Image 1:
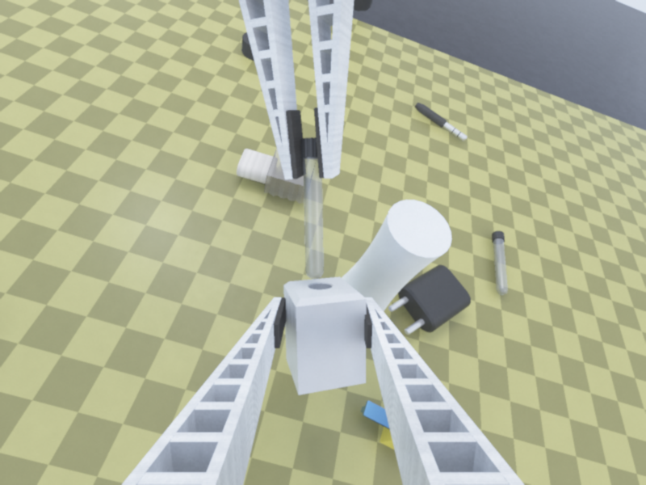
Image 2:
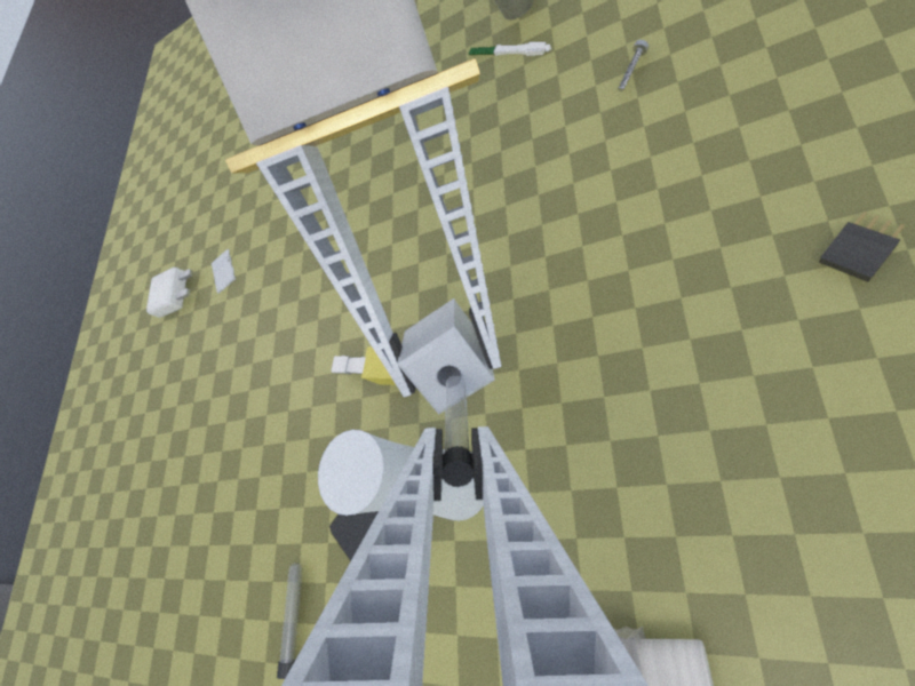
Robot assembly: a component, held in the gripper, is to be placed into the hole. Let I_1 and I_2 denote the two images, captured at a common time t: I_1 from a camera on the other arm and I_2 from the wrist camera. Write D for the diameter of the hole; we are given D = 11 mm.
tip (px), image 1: (314, 278)
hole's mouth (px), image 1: (320, 285)
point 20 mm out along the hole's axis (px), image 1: (319, 243)
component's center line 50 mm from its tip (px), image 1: (312, 170)
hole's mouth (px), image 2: (449, 377)
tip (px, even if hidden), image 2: (455, 380)
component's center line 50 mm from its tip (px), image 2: (457, 449)
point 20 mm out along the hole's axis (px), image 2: (449, 399)
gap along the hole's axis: 3.2 mm
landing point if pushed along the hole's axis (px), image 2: (455, 377)
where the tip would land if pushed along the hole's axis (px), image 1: (314, 285)
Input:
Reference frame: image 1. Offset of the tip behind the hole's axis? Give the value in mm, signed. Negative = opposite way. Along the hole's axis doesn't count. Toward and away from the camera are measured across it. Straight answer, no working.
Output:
1.1
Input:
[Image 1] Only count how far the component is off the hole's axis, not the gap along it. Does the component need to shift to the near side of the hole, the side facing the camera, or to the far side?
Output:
near
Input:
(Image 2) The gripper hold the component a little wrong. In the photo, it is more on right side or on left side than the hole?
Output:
Right side
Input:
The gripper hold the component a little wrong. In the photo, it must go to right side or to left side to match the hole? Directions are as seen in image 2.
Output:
Left side
